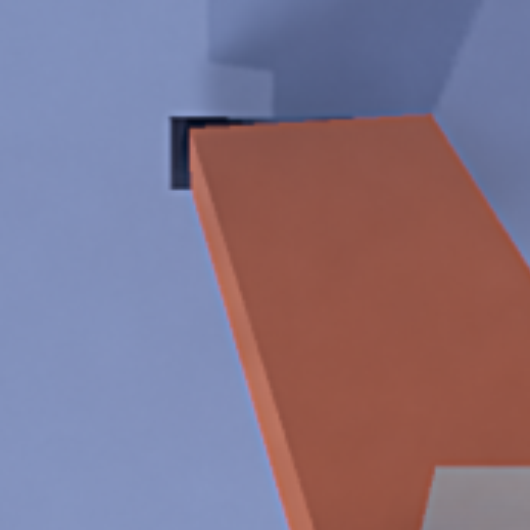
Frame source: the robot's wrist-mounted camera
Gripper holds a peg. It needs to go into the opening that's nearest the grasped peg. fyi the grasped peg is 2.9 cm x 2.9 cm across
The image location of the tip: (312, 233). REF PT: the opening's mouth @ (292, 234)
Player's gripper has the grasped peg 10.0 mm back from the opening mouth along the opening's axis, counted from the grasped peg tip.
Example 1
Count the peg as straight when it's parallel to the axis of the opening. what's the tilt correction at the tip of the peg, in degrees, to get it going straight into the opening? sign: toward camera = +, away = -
-6.1°
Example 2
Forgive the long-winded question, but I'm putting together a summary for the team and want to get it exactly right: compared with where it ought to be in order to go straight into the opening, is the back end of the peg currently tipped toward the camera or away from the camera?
Away
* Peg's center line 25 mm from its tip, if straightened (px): (313, 305)
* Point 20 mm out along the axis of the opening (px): (291, 288)
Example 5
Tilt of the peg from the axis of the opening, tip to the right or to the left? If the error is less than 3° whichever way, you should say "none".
Left
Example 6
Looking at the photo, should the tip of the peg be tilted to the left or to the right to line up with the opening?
To the right.
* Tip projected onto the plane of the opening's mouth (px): (311, 208)
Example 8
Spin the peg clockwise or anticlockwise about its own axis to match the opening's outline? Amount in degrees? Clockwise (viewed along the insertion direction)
Clockwise, 0.9°
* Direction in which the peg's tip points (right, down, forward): [-0.21, -0.39, 0.90]
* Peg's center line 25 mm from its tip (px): (350, 326)
